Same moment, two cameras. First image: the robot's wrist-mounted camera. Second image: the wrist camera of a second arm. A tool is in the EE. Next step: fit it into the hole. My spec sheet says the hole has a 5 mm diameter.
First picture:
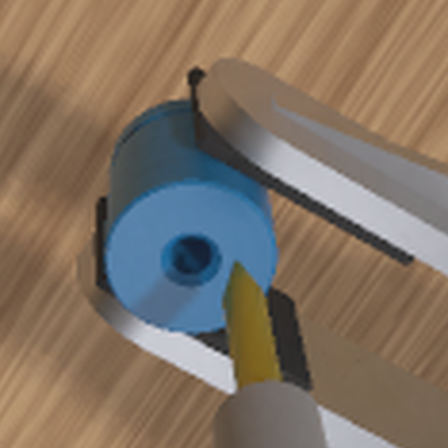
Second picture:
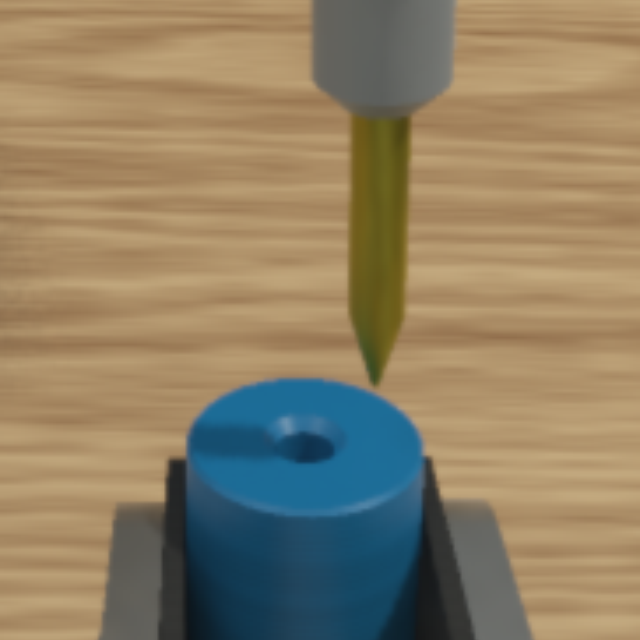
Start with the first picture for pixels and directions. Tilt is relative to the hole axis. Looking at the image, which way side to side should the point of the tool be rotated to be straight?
Right

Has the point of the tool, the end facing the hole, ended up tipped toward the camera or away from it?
Toward the camera

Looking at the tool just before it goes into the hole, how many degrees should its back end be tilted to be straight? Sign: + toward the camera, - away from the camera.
+4°

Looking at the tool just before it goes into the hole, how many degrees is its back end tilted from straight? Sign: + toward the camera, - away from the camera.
-4°

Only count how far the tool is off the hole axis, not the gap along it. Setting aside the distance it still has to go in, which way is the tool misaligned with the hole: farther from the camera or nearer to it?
Nearer

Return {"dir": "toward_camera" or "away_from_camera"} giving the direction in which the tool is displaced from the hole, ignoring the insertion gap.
{"dir": "toward_camera"}

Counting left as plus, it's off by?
-5.1 mm
